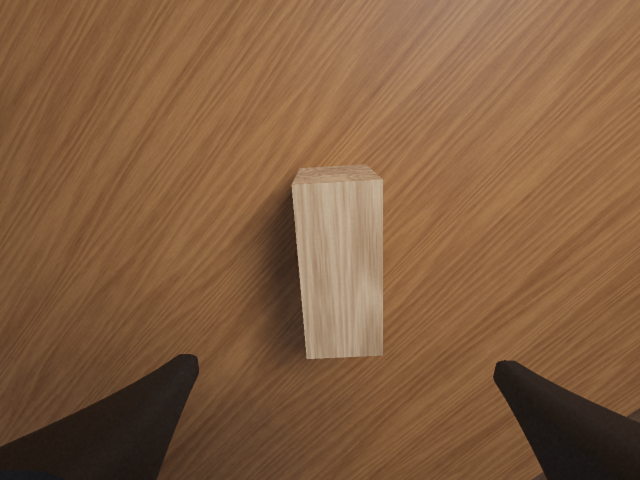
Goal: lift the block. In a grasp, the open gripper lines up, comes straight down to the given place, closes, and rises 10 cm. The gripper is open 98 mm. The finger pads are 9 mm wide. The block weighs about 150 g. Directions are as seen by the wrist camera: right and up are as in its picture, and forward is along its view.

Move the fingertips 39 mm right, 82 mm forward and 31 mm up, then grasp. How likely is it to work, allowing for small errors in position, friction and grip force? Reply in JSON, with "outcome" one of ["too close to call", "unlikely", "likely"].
{"outcome": "unlikely"}

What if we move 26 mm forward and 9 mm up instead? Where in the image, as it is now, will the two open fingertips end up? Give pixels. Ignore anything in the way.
[221, 320] and [461, 324]

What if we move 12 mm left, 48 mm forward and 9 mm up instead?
[210, 307] and [417, 311]

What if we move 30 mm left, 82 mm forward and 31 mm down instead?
[197, 366] and [368, 369]

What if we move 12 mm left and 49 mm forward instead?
[210, 326] and [417, 330]

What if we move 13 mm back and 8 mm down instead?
[182, 407] and [517, 414]

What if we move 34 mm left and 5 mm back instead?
[85, 370] and [395, 376]

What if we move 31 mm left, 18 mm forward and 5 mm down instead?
[135, 359] and [390, 364]
